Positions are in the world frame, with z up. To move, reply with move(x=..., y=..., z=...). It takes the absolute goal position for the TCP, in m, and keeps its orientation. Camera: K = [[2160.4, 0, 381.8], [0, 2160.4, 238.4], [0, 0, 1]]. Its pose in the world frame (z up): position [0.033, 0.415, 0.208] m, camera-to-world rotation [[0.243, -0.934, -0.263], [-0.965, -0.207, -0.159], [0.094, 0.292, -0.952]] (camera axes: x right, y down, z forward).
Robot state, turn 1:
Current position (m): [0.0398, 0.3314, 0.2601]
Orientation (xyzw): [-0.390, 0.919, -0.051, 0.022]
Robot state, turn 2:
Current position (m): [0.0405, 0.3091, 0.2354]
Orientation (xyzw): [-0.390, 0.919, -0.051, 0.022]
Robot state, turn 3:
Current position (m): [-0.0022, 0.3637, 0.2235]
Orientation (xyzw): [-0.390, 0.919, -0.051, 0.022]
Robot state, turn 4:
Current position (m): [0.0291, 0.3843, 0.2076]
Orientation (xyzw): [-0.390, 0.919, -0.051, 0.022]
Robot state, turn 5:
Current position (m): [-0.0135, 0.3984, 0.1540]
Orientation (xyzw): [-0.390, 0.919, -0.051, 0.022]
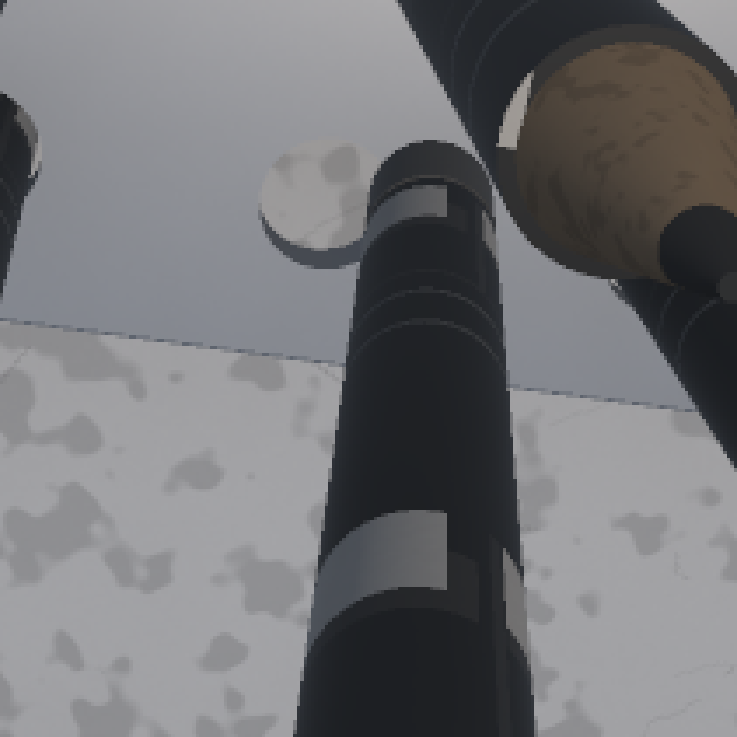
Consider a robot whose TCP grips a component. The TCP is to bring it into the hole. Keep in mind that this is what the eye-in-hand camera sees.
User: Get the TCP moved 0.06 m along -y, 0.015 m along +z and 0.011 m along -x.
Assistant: move(x=-0.0245, y=0.3384, z=0.1690)
